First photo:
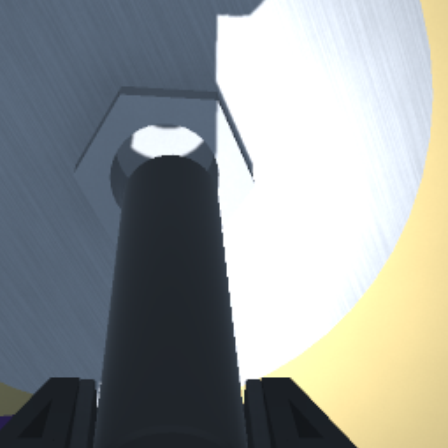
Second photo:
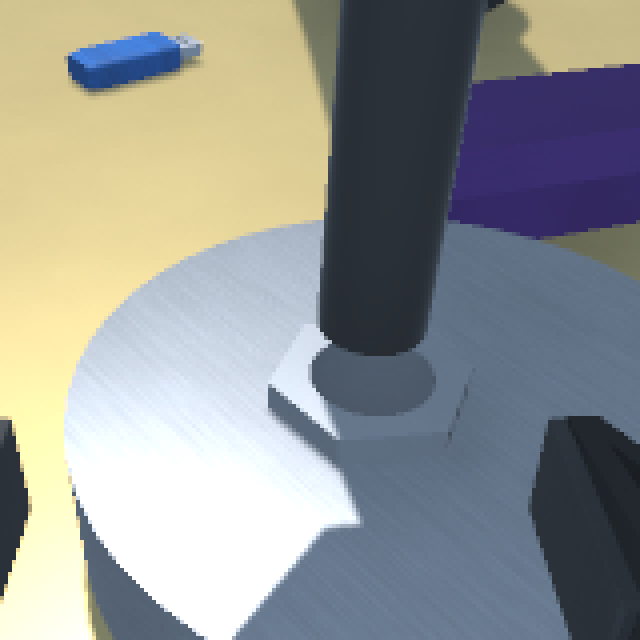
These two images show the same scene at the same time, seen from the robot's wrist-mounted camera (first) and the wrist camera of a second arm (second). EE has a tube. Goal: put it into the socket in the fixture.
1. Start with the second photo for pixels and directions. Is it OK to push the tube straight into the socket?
Yes. It's lined up and straight, so guide it straight in.
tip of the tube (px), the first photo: (170, 202)
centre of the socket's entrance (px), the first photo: (164, 180)
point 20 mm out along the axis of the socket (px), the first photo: (164, 219)
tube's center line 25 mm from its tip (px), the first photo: (170, 259)
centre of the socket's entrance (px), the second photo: (372, 374)
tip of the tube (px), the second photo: (372, 322)
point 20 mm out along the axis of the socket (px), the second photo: (384, 283)
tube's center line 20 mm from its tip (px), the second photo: (385, 220)
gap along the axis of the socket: 12.0 mm
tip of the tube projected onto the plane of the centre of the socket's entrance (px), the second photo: (365, 375)
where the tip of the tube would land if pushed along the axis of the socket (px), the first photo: (170, 180)
